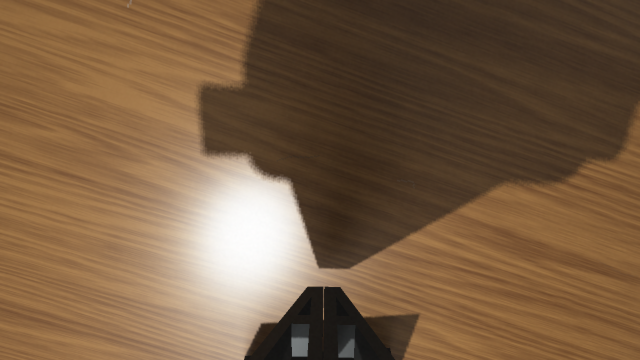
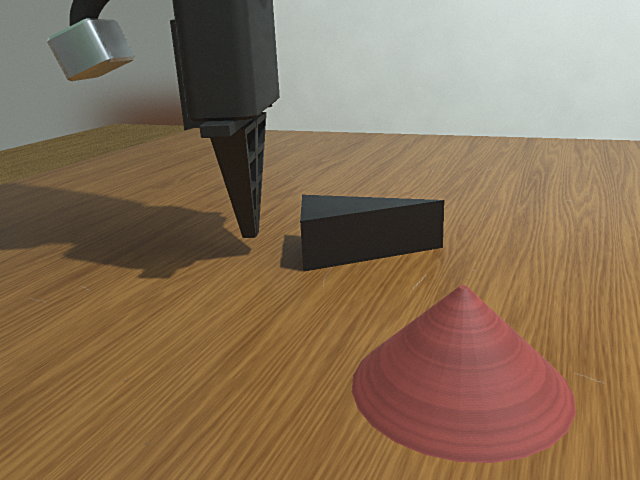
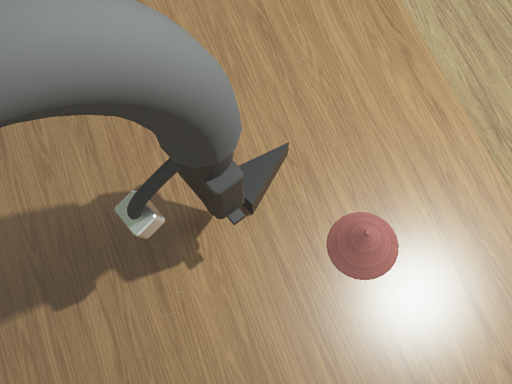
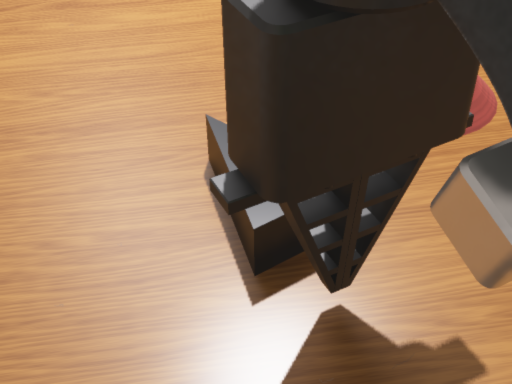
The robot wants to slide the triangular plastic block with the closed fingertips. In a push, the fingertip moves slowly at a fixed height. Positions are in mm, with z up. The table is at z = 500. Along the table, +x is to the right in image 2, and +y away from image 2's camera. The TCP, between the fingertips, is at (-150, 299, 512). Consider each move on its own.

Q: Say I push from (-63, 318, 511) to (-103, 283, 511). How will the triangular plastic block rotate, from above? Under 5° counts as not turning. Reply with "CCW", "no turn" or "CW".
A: CW

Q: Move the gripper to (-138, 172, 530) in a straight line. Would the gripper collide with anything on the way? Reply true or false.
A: false

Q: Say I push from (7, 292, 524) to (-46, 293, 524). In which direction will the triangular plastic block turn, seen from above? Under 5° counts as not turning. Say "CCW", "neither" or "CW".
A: neither

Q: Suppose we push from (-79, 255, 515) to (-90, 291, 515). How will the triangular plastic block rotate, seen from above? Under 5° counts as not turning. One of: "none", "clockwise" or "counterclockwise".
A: none

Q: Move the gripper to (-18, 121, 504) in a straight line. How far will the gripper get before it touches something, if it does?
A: About 42 mm
